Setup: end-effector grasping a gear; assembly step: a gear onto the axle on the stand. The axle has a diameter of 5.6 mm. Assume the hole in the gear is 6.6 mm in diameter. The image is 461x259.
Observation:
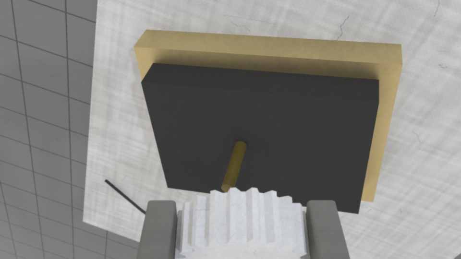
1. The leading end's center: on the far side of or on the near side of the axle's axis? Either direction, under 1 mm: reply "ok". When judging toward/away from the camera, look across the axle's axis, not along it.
near side

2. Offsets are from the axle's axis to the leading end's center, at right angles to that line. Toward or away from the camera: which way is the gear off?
Toward the camera

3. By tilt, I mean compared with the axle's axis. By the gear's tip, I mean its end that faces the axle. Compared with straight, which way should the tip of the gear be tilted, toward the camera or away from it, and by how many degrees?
Away from the camera, 9°

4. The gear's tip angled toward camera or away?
toward

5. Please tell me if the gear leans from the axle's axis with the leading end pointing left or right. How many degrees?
left, 15°

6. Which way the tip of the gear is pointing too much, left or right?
It points too much to the left.

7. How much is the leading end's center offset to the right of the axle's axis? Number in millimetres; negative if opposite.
8.3
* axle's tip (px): [227, 189]
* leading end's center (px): [241, 218]
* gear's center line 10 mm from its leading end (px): [241, 246]
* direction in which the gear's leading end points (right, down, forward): [0.00, -0.81, 0.59]
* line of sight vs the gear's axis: 65°
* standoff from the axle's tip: 35.4 mm
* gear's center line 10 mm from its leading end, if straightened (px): [234, 242]
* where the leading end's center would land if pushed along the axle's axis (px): [260, 146]
